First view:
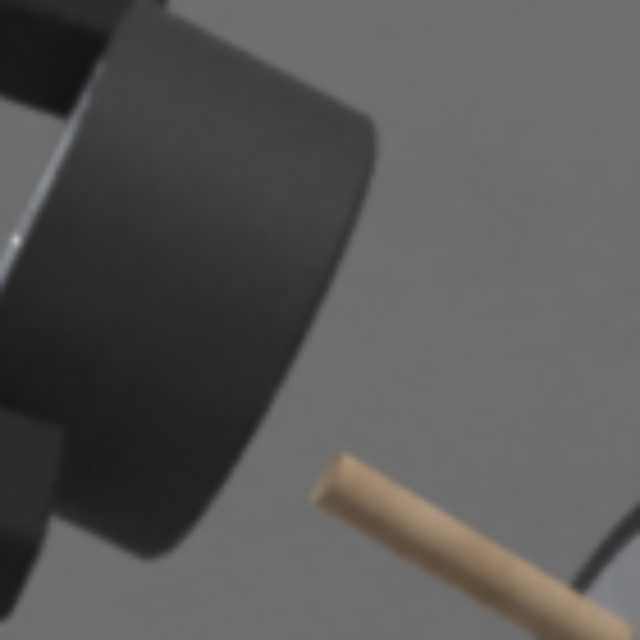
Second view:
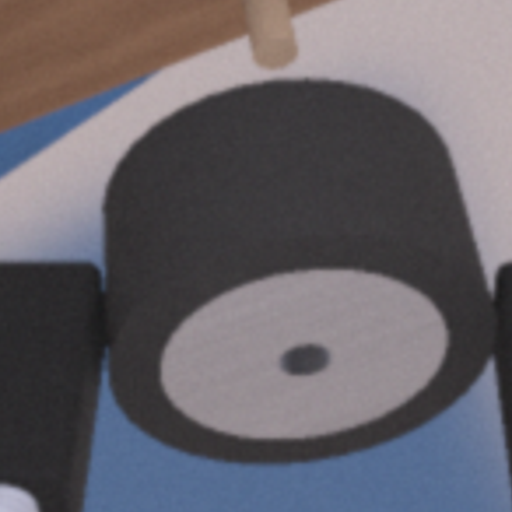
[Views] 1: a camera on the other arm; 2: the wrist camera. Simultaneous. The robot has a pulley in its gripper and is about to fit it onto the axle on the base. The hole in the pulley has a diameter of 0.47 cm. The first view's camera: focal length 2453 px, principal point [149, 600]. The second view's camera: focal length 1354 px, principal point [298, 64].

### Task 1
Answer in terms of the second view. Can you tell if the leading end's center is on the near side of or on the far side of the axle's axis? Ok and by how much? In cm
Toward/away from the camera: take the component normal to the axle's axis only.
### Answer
far side, 0.93 cm
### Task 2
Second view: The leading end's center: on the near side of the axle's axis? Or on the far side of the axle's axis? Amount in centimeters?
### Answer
far side, 0.93 cm
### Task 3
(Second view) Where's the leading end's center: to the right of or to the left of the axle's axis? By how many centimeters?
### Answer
left, 0.24 cm
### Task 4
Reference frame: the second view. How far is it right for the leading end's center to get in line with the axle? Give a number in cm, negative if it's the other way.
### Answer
0.24
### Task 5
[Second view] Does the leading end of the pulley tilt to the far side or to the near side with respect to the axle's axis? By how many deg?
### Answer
far side, 4°
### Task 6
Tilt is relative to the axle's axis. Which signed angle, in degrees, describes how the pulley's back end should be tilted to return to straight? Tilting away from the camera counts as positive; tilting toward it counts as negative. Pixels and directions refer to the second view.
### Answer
+4°
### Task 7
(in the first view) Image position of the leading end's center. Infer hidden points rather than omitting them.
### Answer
[263, 345]
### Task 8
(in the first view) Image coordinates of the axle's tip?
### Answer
[326, 477]
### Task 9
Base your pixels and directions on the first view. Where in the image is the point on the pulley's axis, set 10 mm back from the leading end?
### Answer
[135, 280]
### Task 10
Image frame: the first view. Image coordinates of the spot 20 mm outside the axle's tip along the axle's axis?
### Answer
[94, 338]
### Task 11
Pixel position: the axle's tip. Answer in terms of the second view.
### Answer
[275, 53]
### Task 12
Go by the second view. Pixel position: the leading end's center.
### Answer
[280, 199]
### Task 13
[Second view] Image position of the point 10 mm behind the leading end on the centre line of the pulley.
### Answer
[292, 281]
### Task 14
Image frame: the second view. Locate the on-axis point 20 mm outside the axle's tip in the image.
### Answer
[310, 219]
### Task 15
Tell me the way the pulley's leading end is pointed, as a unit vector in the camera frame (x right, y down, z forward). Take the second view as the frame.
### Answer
[-0.13, -0.68, 0.72]
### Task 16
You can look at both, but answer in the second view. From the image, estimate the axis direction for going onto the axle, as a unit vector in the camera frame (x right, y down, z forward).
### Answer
[-0.16, -0.73, 0.66]
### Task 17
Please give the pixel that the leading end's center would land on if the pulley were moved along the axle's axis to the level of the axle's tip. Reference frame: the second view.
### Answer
[264, 118]
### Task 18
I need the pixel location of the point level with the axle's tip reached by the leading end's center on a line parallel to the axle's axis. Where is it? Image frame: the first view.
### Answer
[388, 421]
